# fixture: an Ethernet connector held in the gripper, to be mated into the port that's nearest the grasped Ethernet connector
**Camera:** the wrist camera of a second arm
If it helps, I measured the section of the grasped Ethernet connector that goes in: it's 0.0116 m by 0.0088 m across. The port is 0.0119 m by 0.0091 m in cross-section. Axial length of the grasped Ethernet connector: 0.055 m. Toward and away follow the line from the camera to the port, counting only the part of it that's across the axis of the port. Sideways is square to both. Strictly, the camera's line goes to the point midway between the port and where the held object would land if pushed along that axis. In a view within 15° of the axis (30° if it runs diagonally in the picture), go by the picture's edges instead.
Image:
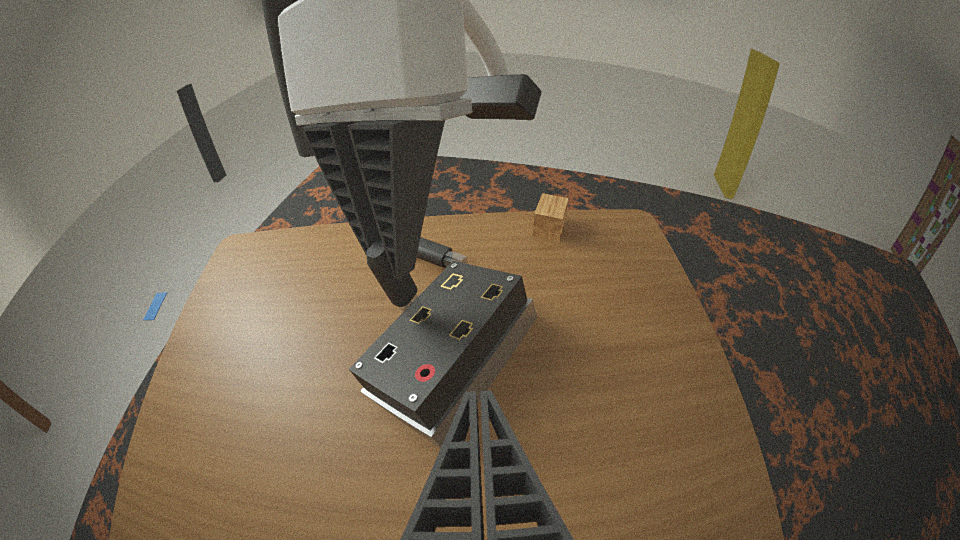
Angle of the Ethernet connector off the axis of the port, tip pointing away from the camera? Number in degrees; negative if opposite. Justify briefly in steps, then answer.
If it were straight, the Ethernet connector would be seen about 52° from end-on
It's seen about 41° from end-on
Its back end leans 52 - 41 = 11° towards the camera, so its tip points away from the camera
=> 11
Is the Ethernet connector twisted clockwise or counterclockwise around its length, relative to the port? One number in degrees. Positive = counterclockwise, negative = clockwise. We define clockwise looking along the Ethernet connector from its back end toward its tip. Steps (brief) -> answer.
Across its tip, its midline runs from (407, 317) to (418, 302)
Matched to the port, that would run from (407, 317) to (418, 302)
So it's rolled about 0°
=> 0
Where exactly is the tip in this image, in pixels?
(413, 309)
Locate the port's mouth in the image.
(420, 314)
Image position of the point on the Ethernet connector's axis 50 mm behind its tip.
(381, 255)
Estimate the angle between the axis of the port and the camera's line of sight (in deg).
51°
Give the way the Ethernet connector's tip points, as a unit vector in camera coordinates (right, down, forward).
[0.20, 0.65, 0.74]
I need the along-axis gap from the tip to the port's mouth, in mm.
7.5 mm
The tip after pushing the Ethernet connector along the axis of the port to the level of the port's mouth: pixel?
(417, 318)
